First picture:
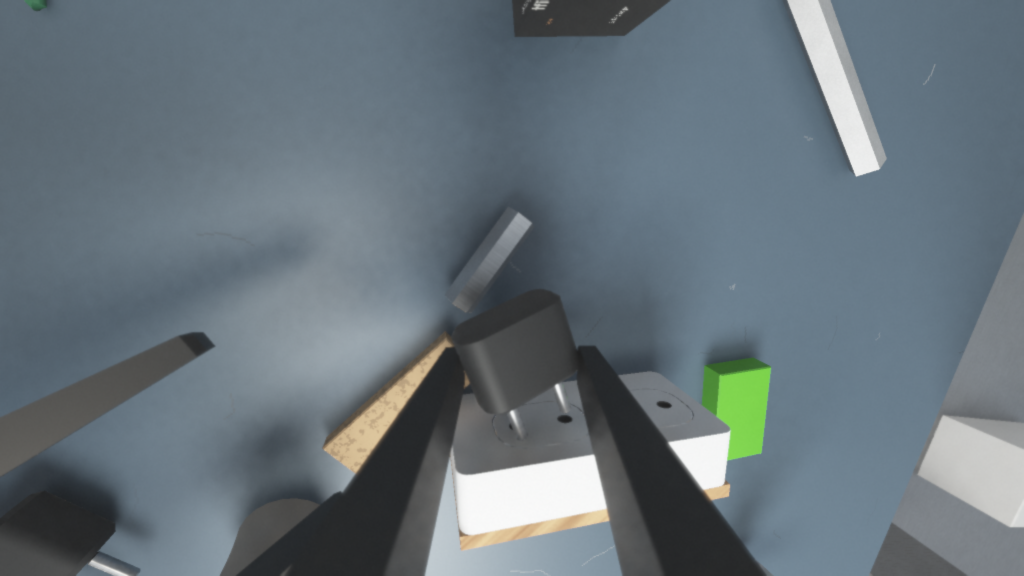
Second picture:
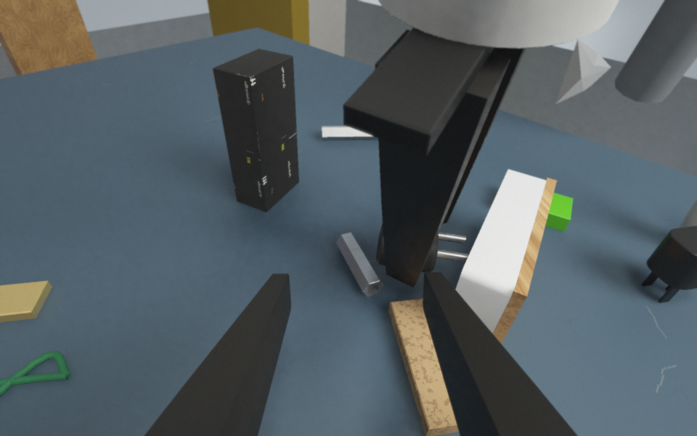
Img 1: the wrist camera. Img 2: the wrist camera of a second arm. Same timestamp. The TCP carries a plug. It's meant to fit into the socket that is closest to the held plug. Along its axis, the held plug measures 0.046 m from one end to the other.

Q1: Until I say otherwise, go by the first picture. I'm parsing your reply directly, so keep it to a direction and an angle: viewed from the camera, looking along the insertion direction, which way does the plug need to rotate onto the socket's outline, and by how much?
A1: clockwise 13°
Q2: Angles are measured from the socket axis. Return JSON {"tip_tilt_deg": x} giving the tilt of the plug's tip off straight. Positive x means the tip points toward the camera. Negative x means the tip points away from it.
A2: {"tip_tilt_deg": -4}
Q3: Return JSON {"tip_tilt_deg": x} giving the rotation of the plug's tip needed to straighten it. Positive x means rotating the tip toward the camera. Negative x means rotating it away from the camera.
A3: {"tip_tilt_deg": 4}
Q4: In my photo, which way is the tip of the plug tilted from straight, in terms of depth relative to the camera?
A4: Away from the camera
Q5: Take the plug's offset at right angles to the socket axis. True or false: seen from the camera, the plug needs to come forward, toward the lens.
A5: False
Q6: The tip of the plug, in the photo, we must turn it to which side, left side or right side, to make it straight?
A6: left
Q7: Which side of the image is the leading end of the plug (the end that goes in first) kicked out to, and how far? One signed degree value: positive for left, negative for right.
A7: -17°
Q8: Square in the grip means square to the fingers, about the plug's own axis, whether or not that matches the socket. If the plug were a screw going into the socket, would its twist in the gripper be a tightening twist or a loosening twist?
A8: It would be a loosening twist of 27 degrees.
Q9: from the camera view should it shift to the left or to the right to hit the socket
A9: to the left
